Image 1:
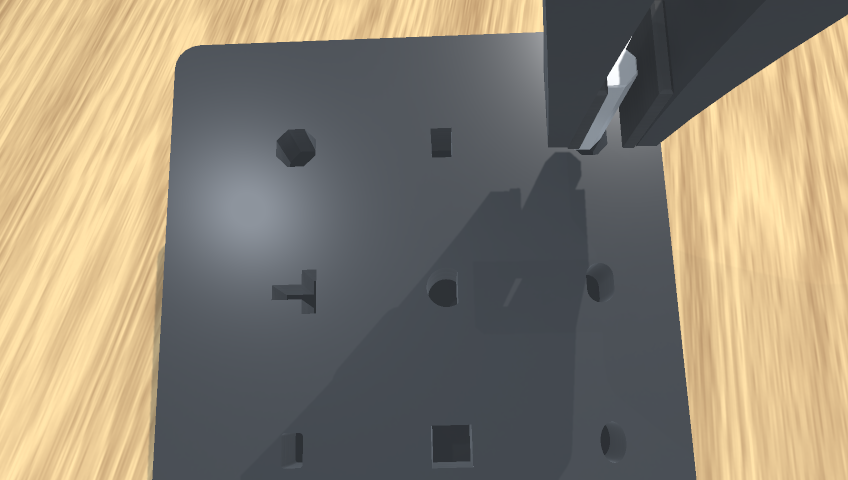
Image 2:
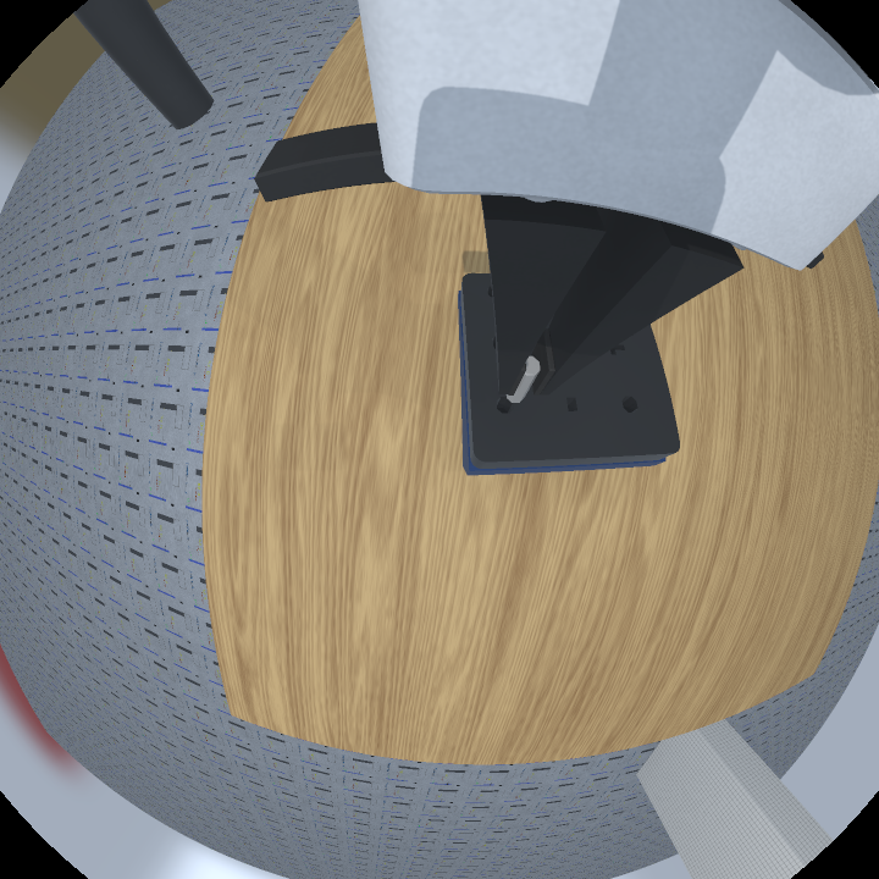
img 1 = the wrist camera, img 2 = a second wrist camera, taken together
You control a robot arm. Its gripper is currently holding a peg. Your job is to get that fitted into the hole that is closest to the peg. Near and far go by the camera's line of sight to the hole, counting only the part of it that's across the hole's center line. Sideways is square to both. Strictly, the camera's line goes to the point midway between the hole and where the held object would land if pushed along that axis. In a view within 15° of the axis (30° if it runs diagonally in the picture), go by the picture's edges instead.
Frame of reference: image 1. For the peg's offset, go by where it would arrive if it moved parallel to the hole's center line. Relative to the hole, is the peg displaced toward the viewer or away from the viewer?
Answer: Toward the viewer
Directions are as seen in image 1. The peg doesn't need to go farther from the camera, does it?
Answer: Yes, it does.
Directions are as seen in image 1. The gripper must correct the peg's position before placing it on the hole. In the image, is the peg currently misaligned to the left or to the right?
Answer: To the left
